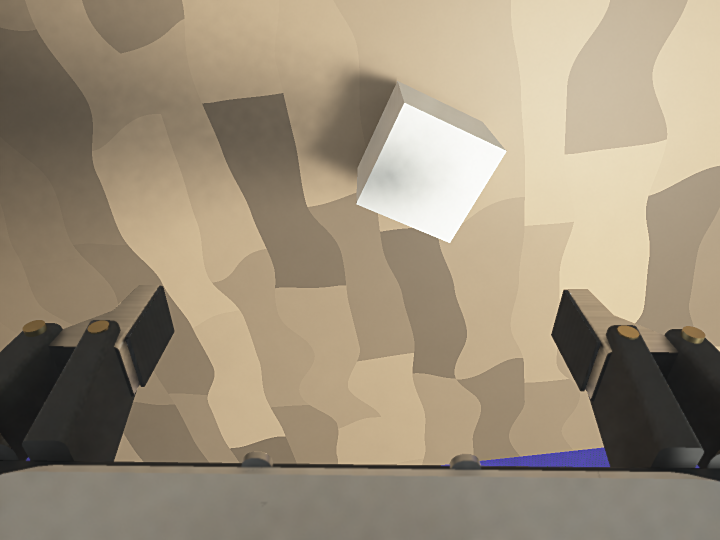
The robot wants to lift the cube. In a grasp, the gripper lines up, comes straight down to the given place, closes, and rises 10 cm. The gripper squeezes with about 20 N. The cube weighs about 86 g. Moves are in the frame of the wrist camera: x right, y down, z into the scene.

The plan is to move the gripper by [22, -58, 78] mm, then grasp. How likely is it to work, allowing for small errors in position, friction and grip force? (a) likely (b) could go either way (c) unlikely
a

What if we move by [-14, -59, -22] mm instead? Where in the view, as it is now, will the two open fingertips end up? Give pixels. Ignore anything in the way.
[73, 71] and [533, 74]

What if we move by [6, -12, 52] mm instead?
[236, 267] and [516, 269]

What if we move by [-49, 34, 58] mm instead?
[105, 381] and [376, 384]

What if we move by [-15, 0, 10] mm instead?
[133, 306] and [492, 309]

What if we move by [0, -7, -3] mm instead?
[165, 285] and [560, 289]

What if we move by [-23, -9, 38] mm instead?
[148, 274] and [449, 277]

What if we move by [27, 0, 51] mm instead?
[291, 298] and [573, 301]
